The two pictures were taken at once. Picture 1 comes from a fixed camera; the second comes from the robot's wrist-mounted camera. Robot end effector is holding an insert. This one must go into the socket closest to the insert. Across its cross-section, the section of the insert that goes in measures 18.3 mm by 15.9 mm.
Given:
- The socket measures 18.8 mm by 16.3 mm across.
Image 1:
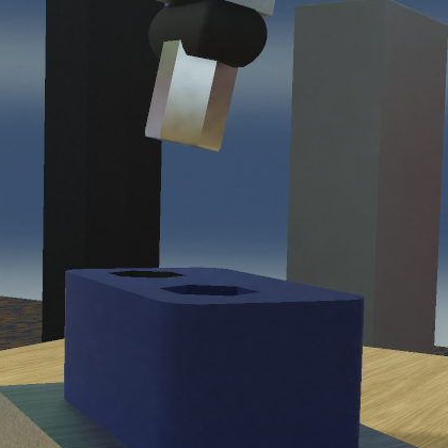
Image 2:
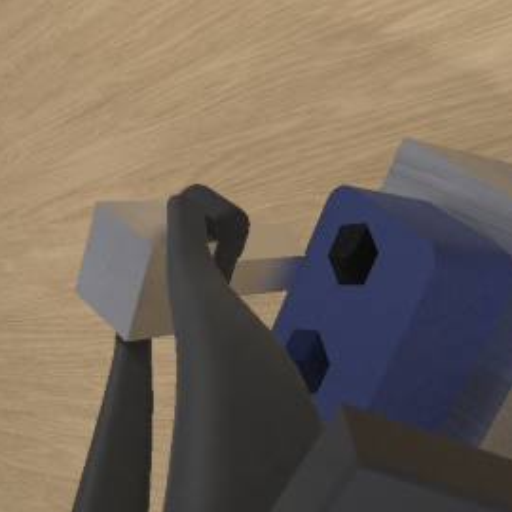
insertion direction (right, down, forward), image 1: [-0.02, 1.00, 0.08]

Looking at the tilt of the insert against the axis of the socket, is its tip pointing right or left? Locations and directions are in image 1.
left

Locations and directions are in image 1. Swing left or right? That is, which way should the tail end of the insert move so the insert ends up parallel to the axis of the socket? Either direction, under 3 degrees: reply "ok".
left
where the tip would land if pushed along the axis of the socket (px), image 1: (178, 273)

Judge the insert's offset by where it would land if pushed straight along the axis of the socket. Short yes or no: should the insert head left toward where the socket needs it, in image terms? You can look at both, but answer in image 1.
Yes
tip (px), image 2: (279, 257)
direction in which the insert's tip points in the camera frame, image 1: [-0.21, 0.97, 0.09]
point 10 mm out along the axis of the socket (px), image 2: (324, 250)
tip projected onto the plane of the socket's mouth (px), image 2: (371, 269)
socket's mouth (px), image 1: (146, 274)

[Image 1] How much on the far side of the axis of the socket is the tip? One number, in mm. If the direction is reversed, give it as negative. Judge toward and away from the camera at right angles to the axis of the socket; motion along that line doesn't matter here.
3.1

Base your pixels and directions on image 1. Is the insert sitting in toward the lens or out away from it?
out
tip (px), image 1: (181, 143)

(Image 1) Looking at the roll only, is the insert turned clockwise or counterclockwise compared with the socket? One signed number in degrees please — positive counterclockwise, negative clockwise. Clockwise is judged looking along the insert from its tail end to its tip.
1
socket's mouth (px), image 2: (352, 254)
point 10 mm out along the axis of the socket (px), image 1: (147, 231)
